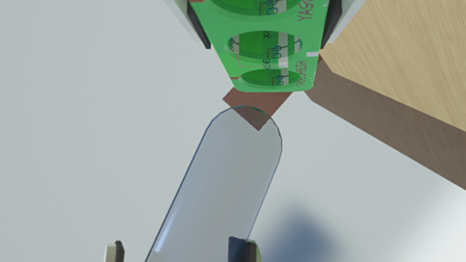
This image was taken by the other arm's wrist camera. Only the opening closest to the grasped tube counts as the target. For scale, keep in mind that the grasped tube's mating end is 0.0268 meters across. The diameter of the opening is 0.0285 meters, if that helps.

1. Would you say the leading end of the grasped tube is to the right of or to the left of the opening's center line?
left
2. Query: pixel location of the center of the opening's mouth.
(265, 48)
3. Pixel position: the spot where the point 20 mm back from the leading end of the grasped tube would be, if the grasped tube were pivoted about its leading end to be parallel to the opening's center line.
(257, 169)
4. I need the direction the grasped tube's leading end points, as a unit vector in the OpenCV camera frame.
[0.39, -0.89, 0.23]
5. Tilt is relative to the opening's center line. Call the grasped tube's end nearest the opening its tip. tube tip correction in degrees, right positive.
-22
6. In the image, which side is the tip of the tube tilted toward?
Right
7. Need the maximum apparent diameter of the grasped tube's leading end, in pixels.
15
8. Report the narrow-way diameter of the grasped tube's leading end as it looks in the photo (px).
3
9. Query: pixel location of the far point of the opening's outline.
(264, 62)
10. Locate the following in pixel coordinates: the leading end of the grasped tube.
(258, 109)
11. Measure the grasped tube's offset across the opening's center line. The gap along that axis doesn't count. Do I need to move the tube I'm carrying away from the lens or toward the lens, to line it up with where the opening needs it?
I need to move it away from the lens.
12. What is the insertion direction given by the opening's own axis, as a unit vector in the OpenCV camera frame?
[0.01, -0.96, 0.30]
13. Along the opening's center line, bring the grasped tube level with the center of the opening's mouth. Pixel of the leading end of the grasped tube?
(258, 41)
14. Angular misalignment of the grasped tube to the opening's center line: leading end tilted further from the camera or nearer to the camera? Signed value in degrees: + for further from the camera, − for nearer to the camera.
-3
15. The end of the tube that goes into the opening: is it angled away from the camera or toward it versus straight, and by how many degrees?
Toward the camera, 3°
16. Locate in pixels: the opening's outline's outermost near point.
(265, 32)
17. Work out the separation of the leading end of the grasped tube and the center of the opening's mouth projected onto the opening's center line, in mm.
25
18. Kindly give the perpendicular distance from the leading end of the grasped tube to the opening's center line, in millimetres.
7
